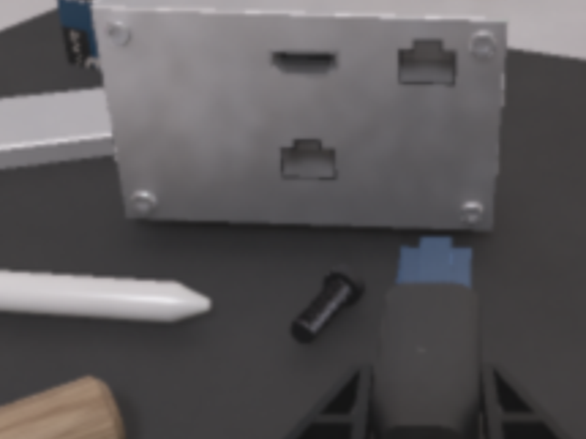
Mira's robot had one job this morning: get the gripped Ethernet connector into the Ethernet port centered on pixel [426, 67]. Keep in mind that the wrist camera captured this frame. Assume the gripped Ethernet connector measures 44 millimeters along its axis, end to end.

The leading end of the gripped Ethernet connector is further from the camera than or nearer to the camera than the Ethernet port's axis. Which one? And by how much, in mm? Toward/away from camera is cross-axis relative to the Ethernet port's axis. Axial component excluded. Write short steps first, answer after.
Tip at [436, 263], Ethernet port at [426, 67]
Gap along the axis ≈ 68.5 mm
Pushed straight in, it lands at [437, 106]
Its miss has a component of 38.8 px further from the camera
Scale that way ≈ 4.11 px/mm
Offset = 38.8 / 4.11 = 9.4 mm
Answer: 9.4 mm further
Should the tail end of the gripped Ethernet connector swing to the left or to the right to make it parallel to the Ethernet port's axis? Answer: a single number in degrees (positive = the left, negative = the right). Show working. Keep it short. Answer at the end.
Tip at [436, 263]
30 mm back along its center line: [427, 382]
If it were straight, that would be at [435, 377]
The difference has a component of 7.0 px to the left
At about 7.07 px/mm, that's 7.0 / 7.07 = 1.0 mm
Its tail end leans asin(1.0 / 30) = 2° that way, so its tip points to the right
Answer: -2
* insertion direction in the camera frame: [0.03, -0.53, 0.85]
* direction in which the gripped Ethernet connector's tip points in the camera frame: [0.06, -0.56, 0.83]
